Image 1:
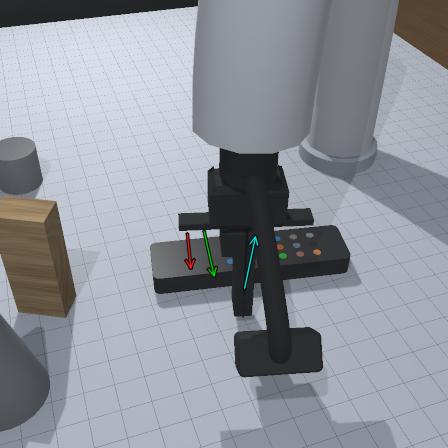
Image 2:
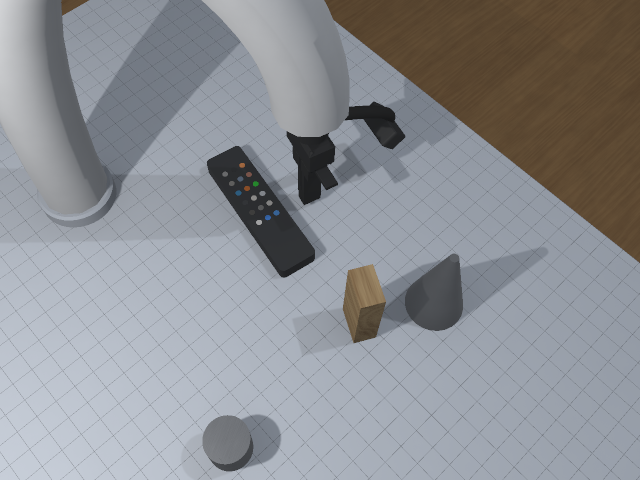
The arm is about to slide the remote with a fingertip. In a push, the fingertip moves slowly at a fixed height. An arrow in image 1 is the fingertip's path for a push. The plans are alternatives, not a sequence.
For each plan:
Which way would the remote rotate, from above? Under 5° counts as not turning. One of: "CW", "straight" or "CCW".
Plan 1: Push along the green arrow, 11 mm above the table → CCW
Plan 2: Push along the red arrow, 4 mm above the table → CCW
